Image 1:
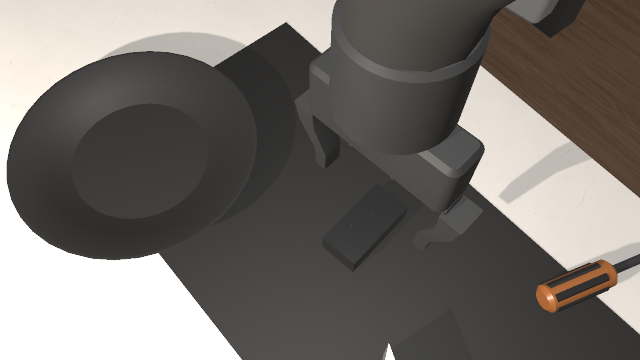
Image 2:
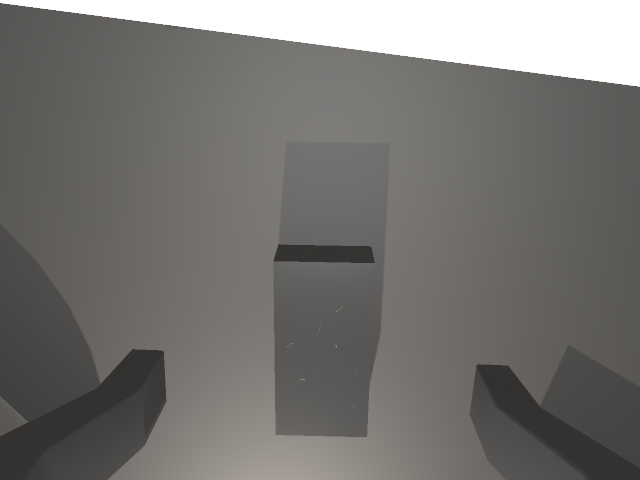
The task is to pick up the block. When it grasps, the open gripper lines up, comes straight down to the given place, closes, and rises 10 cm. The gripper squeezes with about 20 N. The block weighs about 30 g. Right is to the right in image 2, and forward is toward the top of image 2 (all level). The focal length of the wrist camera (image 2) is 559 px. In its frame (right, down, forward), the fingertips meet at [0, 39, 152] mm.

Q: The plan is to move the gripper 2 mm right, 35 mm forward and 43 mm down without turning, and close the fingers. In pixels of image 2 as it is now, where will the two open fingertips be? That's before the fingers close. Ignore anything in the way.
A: [199, 211] and [455, 222]

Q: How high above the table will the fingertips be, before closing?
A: 3 mm

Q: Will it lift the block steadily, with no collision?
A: No.
